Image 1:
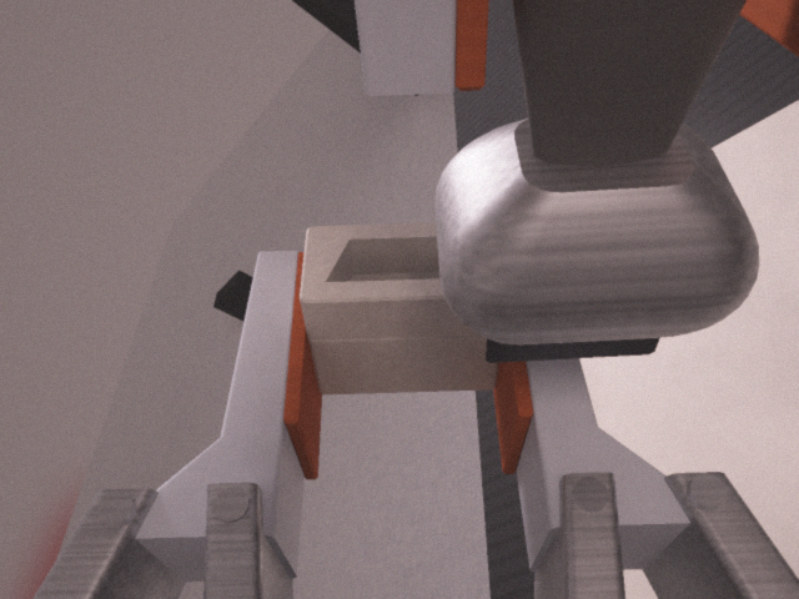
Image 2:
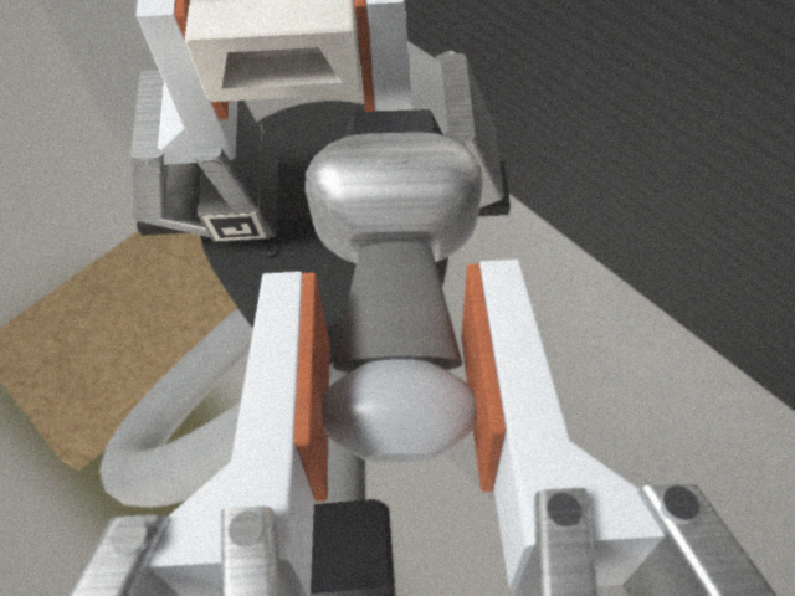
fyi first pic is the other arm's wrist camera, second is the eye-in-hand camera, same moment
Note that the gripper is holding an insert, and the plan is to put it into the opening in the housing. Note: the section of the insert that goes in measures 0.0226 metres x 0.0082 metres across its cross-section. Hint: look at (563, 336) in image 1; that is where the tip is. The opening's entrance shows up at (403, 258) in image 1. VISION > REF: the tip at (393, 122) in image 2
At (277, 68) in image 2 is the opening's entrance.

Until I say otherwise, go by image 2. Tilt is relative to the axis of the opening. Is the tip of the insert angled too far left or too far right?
Too far right

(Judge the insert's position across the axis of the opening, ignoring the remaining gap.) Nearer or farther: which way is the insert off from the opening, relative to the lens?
Farther

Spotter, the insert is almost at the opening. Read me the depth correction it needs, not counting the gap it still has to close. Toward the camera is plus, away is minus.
+14.7 mm

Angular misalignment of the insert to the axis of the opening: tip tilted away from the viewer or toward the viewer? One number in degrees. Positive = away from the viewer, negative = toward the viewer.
-0.1

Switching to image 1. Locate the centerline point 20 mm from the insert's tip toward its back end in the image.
(584, 232)

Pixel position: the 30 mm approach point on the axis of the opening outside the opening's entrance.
(397, 87)

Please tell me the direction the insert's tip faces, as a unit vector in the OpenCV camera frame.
[0.06, 0.65, 0.76]

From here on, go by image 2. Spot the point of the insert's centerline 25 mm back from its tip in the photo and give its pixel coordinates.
(395, 220)

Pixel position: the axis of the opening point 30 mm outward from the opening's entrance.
(272, 195)

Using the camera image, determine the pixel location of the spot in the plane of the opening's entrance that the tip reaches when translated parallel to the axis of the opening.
(393, 121)

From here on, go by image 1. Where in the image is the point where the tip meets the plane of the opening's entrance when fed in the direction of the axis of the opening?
(563, 338)
